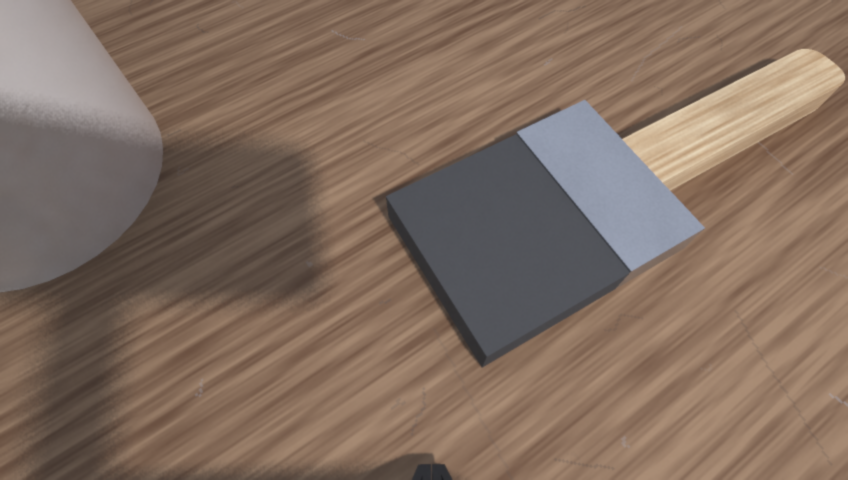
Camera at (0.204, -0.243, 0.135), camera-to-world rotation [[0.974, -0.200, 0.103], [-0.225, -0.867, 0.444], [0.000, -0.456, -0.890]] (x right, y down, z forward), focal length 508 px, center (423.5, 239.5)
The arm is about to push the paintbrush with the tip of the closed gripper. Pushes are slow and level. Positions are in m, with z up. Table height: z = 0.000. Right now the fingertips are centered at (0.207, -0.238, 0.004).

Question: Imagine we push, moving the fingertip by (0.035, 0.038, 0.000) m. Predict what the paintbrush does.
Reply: It slides along with almost no turn.
